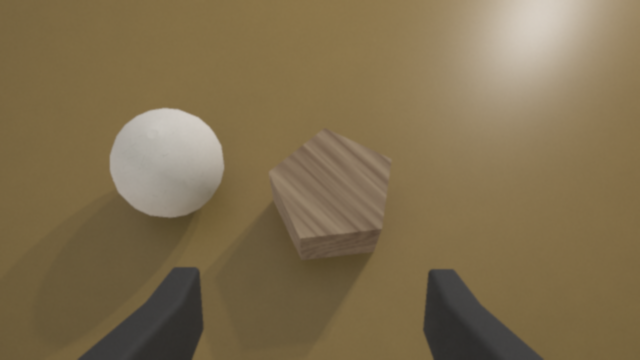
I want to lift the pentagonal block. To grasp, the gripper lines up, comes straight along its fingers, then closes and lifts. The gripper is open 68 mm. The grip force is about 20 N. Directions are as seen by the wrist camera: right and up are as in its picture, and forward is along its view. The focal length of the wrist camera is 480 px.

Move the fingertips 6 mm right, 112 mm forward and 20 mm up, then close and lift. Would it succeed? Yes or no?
Yes

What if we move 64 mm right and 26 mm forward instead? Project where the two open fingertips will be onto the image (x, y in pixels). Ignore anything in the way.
(400, 282) and (589, 283)

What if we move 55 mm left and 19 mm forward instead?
(54, 286) and (253, 288)
